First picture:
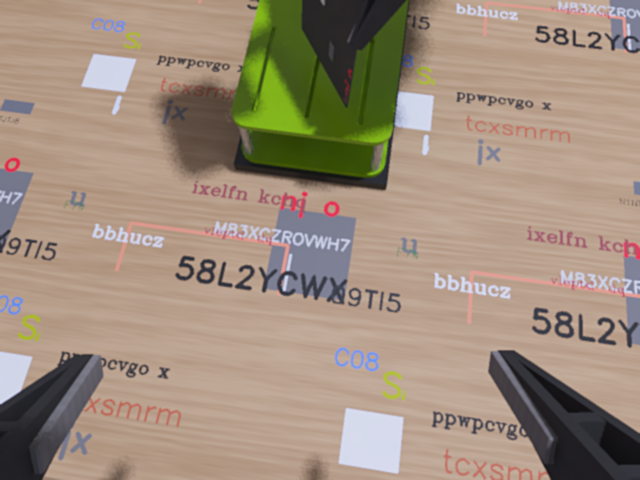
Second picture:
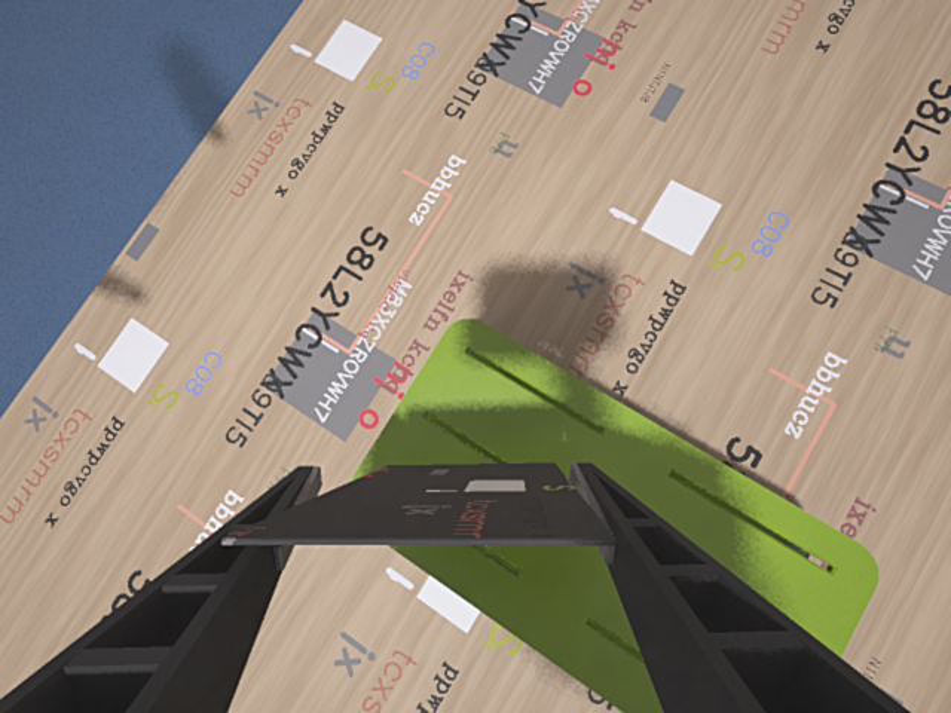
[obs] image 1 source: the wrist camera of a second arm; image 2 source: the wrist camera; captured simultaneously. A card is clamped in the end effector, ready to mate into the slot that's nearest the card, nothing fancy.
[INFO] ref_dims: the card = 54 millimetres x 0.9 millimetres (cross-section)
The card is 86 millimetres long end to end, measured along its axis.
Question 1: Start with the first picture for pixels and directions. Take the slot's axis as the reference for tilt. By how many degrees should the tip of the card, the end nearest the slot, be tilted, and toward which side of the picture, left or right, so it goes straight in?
3.5° to the right
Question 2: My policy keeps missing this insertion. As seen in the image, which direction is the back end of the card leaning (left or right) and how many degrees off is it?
Right, 3.5 degrees
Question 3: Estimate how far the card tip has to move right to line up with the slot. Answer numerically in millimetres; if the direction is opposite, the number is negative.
-4.6
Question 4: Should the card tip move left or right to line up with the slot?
left
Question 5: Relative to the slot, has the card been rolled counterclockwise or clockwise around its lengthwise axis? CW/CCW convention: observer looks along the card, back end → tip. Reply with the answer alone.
counterclockwise
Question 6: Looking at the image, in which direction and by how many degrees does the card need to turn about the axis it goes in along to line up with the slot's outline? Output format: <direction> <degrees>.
clockwise 33.4
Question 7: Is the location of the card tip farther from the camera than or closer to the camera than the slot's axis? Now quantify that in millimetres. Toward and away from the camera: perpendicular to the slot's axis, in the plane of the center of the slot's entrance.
closer, 5.2 mm
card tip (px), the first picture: (323, 66)
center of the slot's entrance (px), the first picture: (314, 73)
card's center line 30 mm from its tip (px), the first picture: (327, 21)
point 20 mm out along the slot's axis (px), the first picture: (314, 46)
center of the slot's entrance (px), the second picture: (491, 456)
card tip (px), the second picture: (469, 465)
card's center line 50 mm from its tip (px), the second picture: (447, 493)
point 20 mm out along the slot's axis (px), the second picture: (489, 459)
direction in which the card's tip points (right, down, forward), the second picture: [0.10, 0.10, 0.99]
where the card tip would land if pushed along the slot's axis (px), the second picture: (472, 463)
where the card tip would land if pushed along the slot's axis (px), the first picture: (323, 81)
